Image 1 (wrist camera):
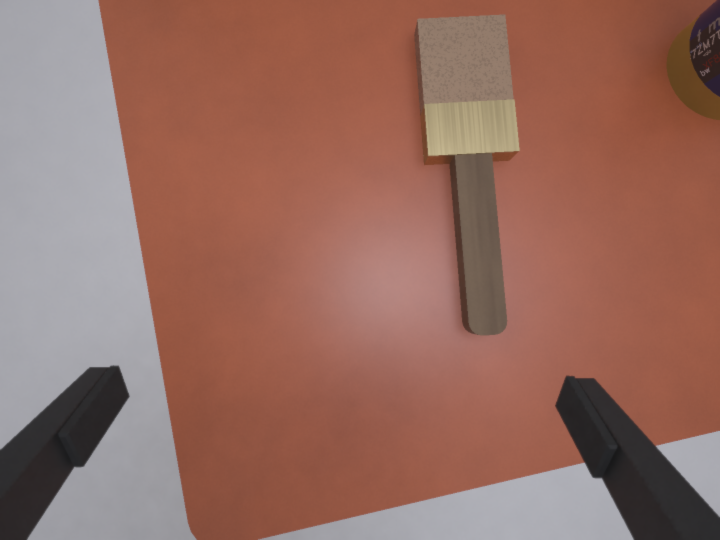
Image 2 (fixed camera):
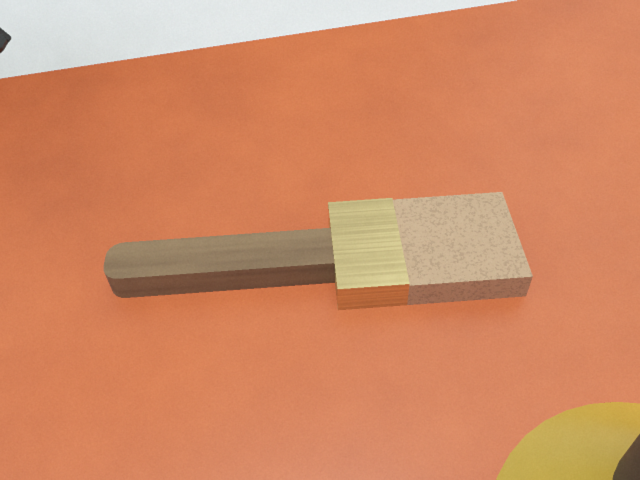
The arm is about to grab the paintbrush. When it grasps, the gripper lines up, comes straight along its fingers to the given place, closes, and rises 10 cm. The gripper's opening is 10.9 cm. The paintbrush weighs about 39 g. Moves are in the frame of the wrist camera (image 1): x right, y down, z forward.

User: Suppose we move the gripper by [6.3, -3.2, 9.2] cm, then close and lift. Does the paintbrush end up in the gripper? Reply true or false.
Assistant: true
